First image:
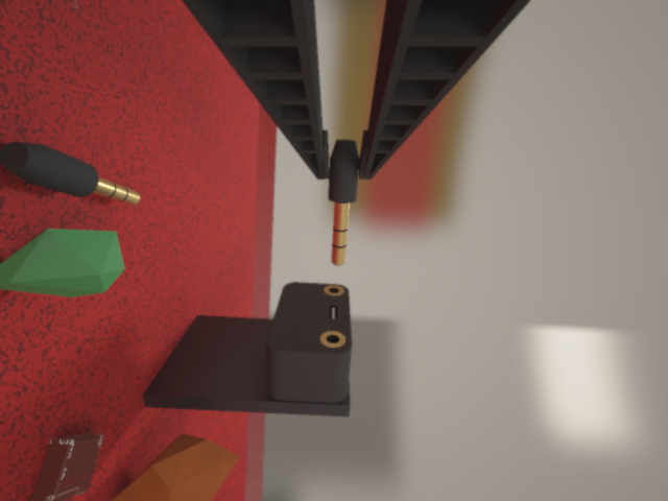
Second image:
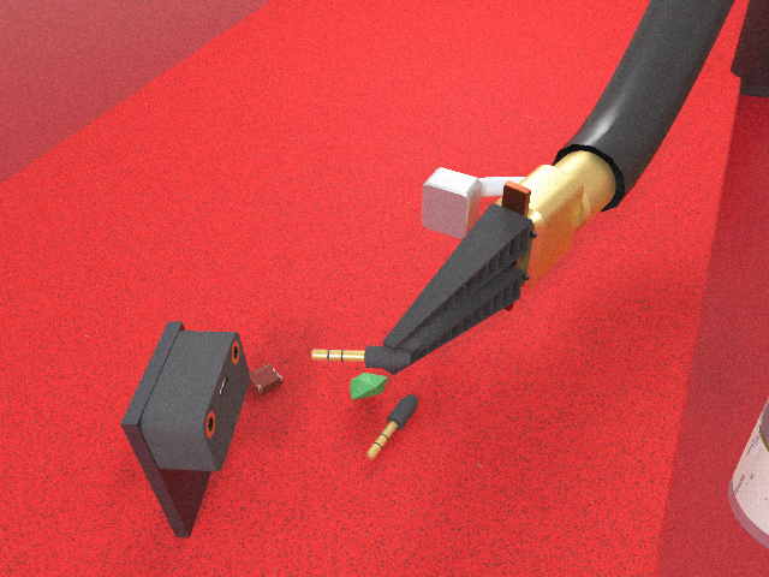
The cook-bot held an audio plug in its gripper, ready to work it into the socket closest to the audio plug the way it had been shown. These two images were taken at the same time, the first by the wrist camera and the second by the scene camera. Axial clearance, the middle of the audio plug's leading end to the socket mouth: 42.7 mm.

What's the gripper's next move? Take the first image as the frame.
It's lined up and straight, so push it straight in.
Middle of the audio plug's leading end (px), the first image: (337, 263)
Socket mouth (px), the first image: (332, 339)
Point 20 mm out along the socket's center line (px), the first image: (335, 305)
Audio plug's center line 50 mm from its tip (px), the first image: (345, 150)
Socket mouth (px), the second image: (235, 352)
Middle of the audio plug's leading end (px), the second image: (311, 354)
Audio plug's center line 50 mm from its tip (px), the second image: (403, 357)
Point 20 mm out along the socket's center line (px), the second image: (271, 353)
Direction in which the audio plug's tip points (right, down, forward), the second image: [-0.99, -0.02, 0.11]
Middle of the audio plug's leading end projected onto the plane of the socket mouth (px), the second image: (235, 352)
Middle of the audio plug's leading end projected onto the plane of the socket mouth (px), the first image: (332, 339)
